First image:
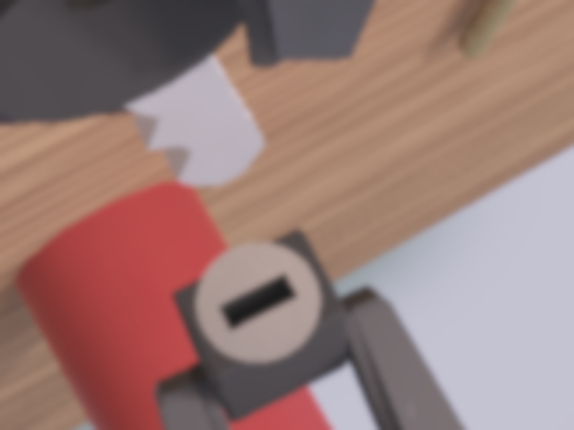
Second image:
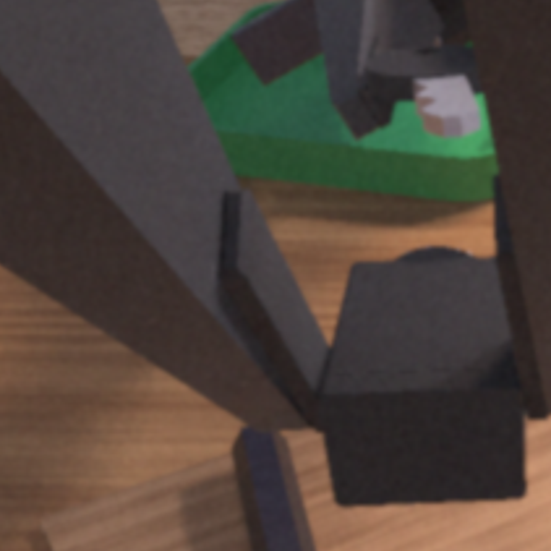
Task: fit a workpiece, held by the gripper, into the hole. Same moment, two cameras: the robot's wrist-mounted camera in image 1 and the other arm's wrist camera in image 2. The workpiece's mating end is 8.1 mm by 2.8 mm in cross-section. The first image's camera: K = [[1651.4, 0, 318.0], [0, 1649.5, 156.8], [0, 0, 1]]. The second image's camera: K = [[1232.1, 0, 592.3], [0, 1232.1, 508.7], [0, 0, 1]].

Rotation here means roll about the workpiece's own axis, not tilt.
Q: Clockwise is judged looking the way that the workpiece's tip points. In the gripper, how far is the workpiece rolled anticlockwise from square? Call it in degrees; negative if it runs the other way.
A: 25.8

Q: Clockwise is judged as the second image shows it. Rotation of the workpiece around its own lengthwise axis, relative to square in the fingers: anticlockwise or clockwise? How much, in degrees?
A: Clockwise, 25.8°

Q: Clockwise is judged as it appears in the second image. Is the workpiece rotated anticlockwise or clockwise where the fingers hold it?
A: Clockwise

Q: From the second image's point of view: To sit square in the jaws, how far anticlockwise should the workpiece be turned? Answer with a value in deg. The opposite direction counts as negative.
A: 25.8
